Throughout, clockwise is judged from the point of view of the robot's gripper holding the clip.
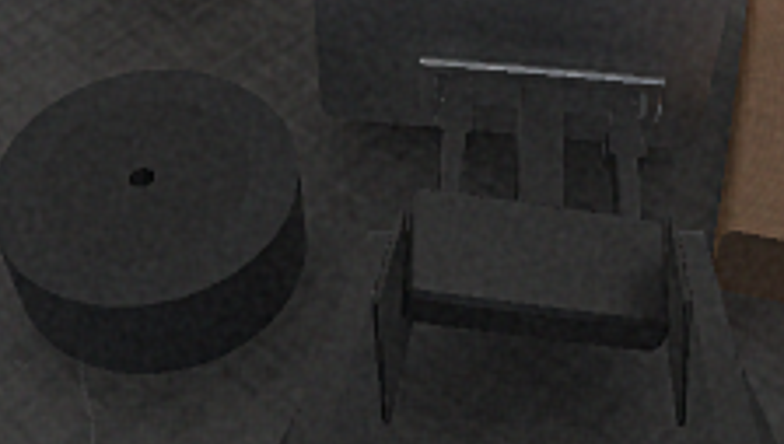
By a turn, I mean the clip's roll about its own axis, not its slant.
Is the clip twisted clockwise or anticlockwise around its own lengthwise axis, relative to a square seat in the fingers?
Clockwise
